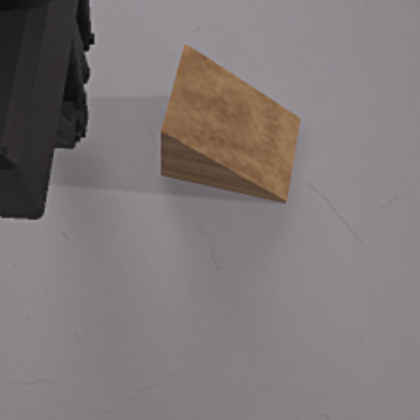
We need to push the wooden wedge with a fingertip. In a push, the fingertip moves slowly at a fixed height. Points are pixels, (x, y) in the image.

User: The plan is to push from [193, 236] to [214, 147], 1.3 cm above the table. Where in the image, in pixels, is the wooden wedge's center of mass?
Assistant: [216, 129]

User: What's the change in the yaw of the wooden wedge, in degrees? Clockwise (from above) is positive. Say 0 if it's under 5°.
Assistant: 0
